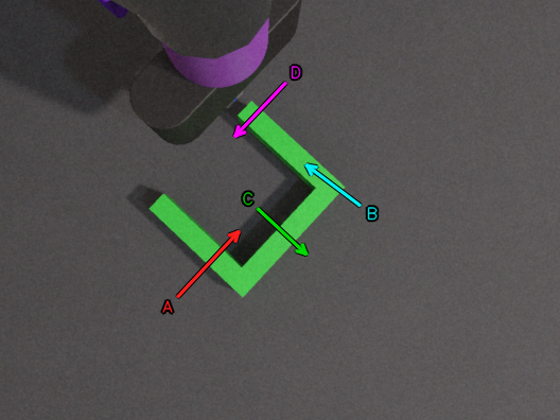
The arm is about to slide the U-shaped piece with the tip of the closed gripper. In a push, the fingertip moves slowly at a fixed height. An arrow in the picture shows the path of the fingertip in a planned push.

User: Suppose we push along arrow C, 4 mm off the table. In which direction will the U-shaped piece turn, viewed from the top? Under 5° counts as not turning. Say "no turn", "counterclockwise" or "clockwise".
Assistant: no turn
